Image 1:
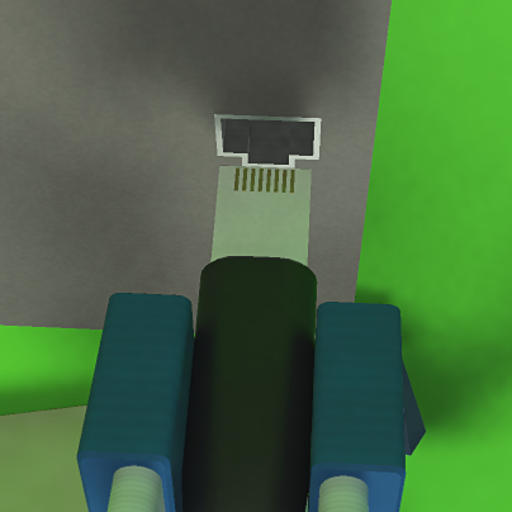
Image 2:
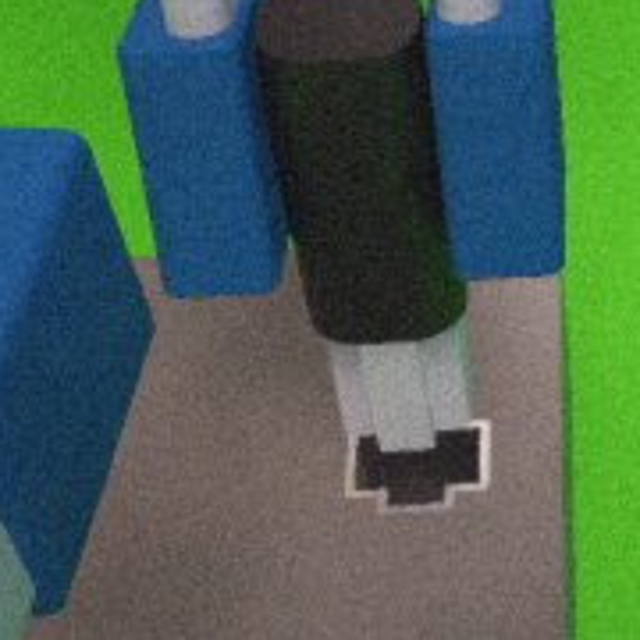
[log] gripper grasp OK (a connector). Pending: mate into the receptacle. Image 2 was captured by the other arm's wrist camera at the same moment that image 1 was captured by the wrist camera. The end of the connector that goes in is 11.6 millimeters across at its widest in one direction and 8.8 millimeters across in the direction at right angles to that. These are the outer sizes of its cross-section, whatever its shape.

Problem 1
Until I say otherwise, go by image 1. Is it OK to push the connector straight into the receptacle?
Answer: Yes. It's lined up and straight, so slide it straight in.
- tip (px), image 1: (265, 181)
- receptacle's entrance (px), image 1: (267, 137)
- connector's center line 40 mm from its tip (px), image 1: (246, 473)
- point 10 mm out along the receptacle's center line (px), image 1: (263, 199)
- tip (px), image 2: (410, 407)
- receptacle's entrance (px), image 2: (418, 459)
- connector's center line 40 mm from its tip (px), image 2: (350, 83)
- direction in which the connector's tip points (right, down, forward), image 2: [0.00, 0.72, 0.69]
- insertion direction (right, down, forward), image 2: [0.00, 0.72, 0.70]
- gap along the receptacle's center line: 7.3 mm
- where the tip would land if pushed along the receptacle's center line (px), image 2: (419, 457)
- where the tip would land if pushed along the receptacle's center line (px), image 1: (268, 136)
